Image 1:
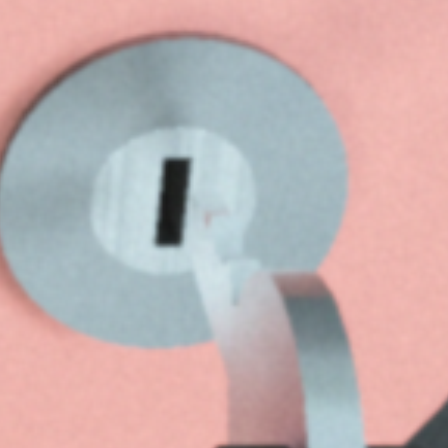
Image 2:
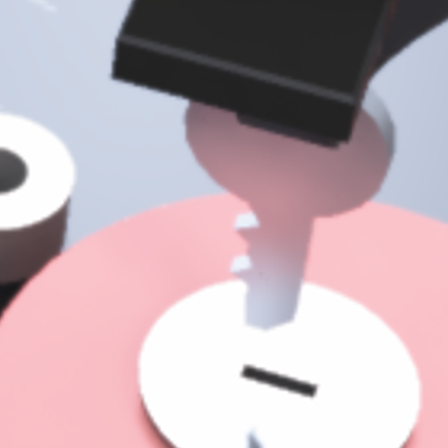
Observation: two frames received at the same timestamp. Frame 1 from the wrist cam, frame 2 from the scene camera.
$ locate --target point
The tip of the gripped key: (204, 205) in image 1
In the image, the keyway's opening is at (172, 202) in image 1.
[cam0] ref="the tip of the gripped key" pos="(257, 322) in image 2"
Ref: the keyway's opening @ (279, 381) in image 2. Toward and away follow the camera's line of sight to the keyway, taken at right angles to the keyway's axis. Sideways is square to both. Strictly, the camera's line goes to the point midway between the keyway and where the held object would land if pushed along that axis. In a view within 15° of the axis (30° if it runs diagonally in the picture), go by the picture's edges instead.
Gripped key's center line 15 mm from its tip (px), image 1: (240, 308)
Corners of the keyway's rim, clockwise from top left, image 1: (162, 156), (192, 156), (182, 246), (153, 246)
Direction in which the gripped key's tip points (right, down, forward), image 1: [0.00, -0.44, 0.90]
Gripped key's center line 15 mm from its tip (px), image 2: (272, 231)
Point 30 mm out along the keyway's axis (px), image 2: (310, 190)
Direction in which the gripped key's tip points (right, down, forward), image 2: [-0.02, 0.71, 0.71]
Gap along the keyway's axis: 7 mm
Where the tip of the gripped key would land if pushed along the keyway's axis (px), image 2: (250, 366)
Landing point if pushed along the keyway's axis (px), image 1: (186, 165)
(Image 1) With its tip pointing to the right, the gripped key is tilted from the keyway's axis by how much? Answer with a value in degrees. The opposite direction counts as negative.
2.3
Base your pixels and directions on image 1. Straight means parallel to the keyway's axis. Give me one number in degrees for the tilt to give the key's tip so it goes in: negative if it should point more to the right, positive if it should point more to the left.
+2.3°
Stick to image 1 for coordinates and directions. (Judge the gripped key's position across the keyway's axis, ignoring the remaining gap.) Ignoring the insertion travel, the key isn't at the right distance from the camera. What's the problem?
It's too close to the camera.
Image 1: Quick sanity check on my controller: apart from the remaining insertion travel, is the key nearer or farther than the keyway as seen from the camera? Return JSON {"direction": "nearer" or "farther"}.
{"direction": "nearer"}
